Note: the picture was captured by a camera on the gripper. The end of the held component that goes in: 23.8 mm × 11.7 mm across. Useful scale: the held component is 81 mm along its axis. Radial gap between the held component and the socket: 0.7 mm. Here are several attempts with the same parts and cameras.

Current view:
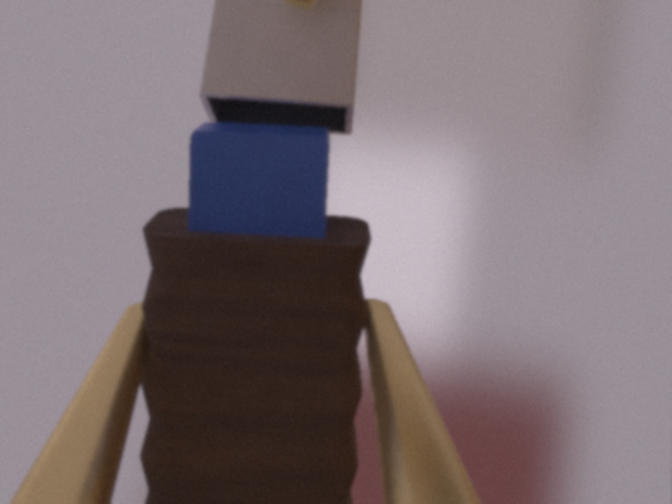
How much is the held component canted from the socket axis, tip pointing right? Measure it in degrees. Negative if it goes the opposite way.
-4.6

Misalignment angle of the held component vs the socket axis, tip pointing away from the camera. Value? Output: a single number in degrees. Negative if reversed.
-28.2

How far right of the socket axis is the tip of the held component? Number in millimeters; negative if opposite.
-2

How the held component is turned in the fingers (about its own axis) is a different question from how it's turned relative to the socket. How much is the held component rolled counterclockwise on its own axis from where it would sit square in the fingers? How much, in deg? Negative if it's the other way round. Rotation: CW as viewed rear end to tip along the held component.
2.5

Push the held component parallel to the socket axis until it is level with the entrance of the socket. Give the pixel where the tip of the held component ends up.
[266, 104]

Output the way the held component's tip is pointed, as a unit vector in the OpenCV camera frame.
[0.04, -0.99, -0.14]

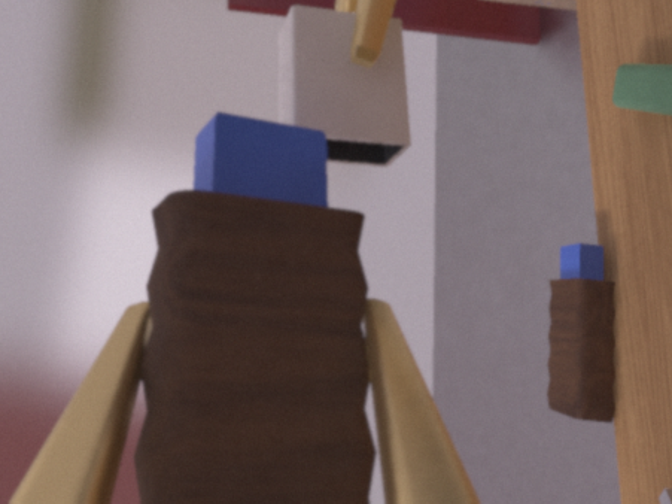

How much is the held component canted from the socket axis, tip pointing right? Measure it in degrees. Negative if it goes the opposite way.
0.0

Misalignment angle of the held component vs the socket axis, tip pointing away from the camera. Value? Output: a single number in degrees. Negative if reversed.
0.0

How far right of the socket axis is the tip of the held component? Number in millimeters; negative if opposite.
-18

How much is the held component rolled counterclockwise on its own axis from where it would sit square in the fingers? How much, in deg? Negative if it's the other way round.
-26.4

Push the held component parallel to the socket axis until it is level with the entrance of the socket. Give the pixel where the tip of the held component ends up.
[261, 118]

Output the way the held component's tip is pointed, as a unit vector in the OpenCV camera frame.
[-0.01, -0.92, 0.39]

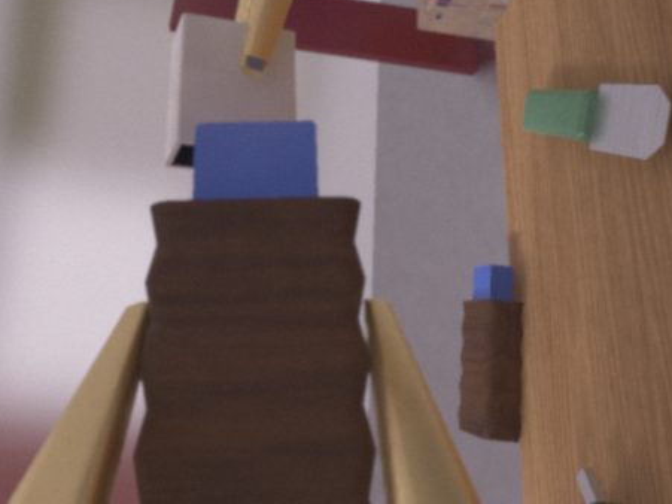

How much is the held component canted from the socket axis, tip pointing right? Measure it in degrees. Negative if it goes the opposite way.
0.0

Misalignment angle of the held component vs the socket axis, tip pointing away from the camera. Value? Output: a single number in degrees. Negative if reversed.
0.0

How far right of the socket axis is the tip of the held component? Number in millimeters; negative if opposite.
6

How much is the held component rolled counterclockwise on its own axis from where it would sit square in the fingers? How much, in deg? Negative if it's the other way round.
0.0

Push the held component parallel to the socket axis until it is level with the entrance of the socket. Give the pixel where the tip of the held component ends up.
[257, 128]

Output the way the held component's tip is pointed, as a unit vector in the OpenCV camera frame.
[-0.03, -0.91, 0.42]

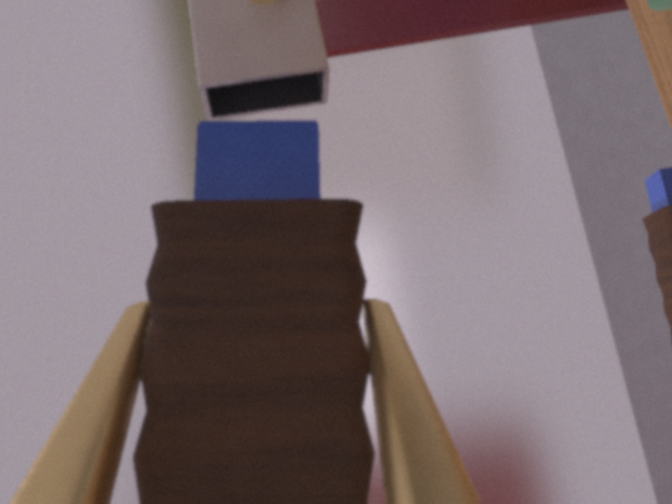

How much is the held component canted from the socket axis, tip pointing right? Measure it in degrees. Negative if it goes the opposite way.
9.1

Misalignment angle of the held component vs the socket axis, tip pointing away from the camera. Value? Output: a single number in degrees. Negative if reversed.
-4.8

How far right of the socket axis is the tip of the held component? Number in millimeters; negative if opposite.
-3

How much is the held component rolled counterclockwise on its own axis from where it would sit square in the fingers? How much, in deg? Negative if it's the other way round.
0.0

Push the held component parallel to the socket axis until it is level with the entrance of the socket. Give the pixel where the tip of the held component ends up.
[252, 85]

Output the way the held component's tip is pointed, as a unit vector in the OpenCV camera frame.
[-0.01, -0.92, 0.39]

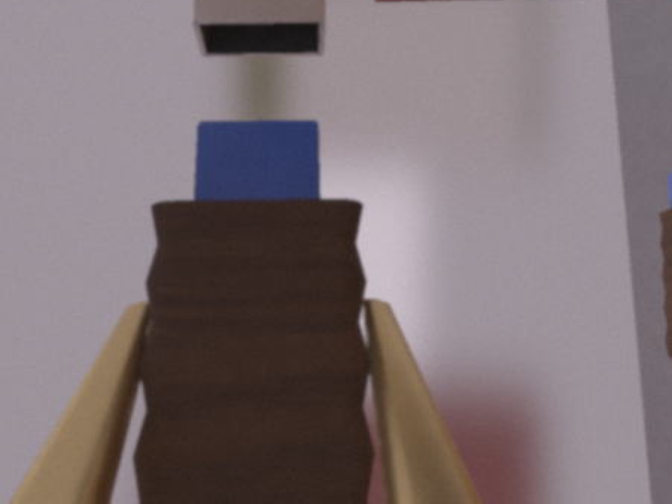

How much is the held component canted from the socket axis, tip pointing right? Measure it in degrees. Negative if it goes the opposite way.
0.0

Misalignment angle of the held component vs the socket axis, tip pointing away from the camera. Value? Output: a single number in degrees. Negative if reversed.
0.0

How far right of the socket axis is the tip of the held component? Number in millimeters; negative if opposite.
0

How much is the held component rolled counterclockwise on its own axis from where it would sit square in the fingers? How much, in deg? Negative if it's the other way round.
0.0

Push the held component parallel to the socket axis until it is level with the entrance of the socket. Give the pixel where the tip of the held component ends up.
[260, 38]

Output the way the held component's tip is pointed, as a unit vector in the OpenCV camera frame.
[-0.01, -0.92, 0.39]

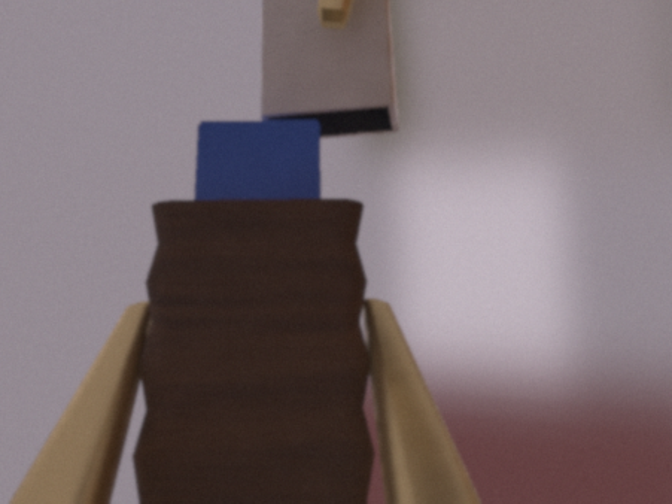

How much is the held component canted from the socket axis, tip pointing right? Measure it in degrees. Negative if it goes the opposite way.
0.2

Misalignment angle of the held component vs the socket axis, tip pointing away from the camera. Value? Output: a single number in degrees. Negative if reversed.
0.1

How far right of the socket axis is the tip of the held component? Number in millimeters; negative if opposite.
-15

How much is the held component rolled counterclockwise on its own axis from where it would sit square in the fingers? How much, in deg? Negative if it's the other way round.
0.0

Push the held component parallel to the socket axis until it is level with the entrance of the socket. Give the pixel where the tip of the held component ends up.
[260, 115]

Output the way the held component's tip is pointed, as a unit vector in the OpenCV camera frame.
[-0.01, -0.92, 0.39]
